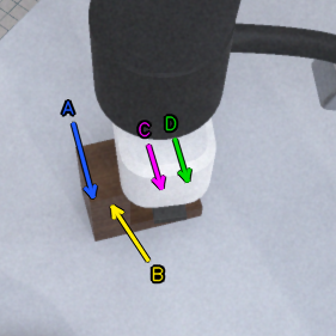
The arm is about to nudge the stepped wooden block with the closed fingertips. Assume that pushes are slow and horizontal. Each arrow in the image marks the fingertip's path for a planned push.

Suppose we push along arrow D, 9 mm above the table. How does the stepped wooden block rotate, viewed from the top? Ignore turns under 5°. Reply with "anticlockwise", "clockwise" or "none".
clockwise
